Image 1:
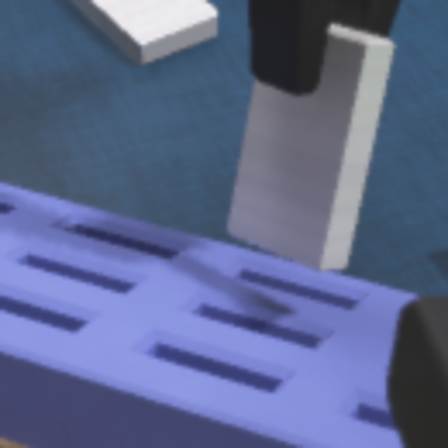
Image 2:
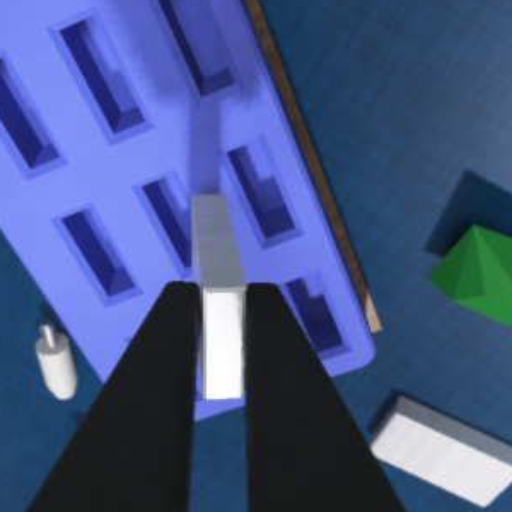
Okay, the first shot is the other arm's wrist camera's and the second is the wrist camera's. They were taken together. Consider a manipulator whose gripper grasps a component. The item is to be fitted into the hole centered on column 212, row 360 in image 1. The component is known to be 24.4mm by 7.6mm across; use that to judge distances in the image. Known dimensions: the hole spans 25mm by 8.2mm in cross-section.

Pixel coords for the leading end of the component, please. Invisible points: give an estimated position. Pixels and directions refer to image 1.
(284, 252)

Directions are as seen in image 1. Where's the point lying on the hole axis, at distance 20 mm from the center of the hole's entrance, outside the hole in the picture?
(228, 258)

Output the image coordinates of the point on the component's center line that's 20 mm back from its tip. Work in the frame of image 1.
(304, 151)

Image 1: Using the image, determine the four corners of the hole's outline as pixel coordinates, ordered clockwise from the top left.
(140, 349), (158, 333), (285, 371), (270, 388)

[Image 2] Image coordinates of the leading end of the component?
(207, 242)

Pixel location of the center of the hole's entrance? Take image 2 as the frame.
(98, 257)

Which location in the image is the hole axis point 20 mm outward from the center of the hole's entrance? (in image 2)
(85, 300)

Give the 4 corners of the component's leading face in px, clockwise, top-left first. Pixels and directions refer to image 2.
(194, 196), (221, 195), (220, 285), (194, 285)

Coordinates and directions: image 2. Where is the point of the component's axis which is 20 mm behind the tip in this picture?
(214, 284)

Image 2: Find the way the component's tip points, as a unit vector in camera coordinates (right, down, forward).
[-0.11, -0.52, 0.85]

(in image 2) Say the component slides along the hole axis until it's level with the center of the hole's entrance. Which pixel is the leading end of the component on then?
(209, 219)

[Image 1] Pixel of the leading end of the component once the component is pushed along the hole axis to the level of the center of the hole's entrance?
(275, 307)

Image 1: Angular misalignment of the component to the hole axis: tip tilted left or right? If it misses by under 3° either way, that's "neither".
neither

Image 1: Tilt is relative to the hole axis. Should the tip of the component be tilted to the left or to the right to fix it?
The tip should be tilted to the right.

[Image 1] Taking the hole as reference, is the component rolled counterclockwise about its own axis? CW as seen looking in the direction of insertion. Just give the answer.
no

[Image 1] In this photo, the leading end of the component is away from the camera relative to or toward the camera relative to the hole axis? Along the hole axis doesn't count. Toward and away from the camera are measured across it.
away

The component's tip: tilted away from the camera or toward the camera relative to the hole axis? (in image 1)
toward

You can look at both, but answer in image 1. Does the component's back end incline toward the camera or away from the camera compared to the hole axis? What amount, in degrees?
away, 6°

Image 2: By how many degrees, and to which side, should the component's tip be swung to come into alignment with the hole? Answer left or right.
5 degrees, right

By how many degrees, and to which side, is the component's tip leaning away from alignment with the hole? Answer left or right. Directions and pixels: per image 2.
5 degrees, left

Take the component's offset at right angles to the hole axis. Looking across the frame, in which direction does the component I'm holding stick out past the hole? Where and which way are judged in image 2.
To the right.

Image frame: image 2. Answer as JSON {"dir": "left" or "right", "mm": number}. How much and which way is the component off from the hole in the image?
{"dir": "right", "mm": 25.2}
